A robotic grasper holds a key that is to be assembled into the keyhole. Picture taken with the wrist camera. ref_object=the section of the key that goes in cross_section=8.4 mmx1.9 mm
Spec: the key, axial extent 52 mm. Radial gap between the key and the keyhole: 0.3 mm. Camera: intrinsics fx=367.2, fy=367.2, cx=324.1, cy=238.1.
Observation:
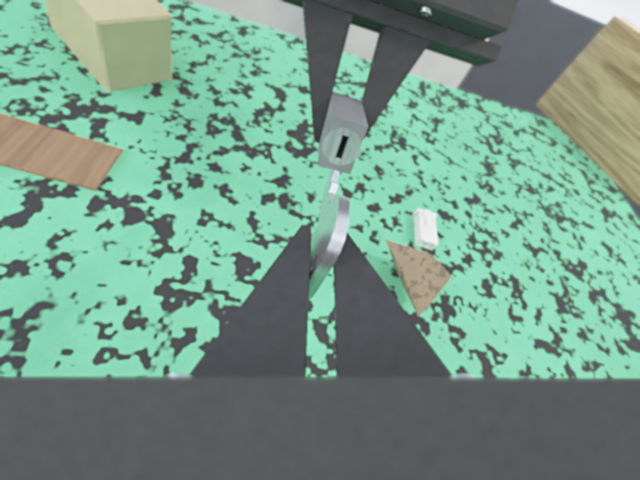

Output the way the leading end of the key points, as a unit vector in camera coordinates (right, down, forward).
[0.08, -0.59, 0.80]
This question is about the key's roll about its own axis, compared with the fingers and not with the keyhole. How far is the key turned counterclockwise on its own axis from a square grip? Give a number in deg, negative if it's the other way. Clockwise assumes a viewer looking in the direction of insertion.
-24
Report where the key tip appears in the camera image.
x=332, y=173
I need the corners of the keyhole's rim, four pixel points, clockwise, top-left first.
x=342, y=134, x=349, y=136, x=341, y=158, x=335, y=157
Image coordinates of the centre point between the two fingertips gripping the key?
x=321, y=229
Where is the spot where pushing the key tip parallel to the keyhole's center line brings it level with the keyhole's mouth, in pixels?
x=331, y=152
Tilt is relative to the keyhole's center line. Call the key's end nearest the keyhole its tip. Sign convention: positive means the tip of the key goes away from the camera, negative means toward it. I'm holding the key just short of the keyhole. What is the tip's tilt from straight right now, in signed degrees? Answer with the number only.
2
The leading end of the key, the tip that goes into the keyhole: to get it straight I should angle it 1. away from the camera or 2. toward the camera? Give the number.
2
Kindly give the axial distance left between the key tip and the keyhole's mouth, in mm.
16.7
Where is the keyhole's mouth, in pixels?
x=342, y=147
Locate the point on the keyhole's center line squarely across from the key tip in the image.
x=344, y=168
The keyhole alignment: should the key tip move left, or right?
Right
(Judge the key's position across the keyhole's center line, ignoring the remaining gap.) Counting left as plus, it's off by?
3.8 mm
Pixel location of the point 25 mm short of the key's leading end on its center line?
x=327, y=213
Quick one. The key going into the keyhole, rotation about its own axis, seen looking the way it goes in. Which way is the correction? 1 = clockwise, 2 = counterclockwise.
2
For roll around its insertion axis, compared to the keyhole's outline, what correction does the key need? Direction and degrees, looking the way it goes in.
Counterclockwise 9°
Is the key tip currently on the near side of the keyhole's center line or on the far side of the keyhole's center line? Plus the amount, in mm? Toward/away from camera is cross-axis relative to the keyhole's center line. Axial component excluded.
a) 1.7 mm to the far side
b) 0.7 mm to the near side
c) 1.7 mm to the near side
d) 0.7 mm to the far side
a
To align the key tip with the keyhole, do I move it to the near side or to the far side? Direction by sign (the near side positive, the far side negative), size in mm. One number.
+1.7
